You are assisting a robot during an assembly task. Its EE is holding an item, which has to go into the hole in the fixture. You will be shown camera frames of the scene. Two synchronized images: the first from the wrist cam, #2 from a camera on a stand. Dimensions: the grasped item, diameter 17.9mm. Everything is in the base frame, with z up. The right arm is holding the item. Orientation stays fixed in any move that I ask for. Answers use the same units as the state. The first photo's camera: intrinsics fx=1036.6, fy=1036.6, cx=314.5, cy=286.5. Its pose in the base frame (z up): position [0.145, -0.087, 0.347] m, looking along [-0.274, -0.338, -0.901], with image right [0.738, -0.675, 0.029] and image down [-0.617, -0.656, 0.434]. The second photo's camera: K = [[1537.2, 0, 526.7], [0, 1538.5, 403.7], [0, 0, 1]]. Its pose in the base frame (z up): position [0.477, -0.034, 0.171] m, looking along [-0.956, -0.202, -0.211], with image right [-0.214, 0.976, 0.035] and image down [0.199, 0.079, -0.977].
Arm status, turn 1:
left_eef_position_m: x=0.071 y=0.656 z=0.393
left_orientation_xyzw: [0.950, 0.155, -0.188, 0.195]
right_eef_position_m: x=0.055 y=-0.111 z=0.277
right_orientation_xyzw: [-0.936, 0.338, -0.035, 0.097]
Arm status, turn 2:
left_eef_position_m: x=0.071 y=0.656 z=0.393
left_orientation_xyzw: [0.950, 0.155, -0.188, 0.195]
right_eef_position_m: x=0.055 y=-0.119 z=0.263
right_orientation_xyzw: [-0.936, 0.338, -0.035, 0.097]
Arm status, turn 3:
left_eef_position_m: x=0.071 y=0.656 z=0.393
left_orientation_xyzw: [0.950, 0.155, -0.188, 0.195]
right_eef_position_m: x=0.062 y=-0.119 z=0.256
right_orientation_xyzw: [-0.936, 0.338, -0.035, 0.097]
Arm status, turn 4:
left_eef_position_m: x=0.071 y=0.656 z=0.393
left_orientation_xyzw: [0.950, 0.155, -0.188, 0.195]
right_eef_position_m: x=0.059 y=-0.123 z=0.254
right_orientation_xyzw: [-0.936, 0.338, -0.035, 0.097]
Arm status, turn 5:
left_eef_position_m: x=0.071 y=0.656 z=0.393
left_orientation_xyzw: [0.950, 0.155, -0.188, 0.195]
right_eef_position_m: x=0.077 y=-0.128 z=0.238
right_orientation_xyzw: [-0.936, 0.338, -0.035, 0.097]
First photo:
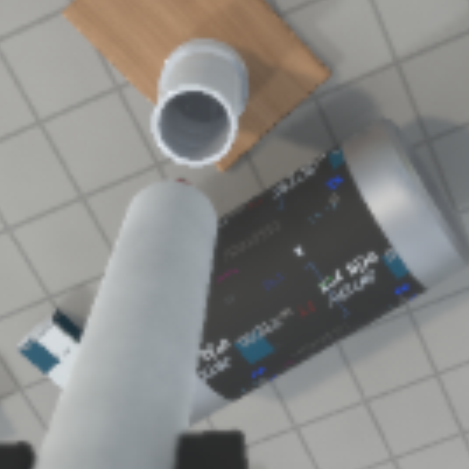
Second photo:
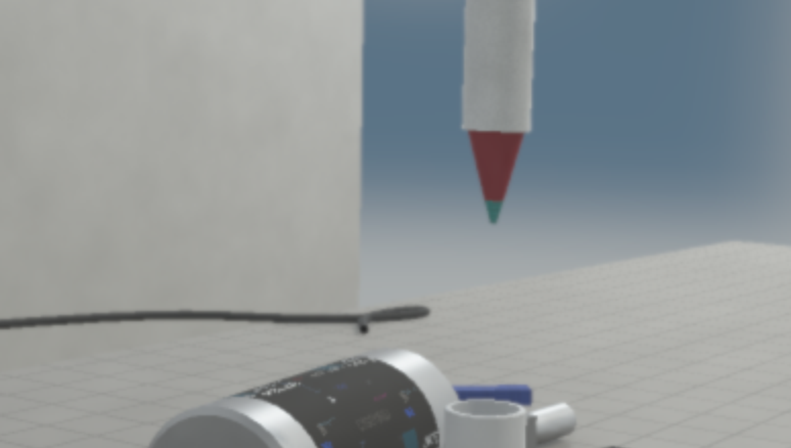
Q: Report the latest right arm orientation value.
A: [-0.936, 0.338, -0.035, 0.097]
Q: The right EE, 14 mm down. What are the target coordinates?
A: x=0.077 y=-0.128 z=0.224
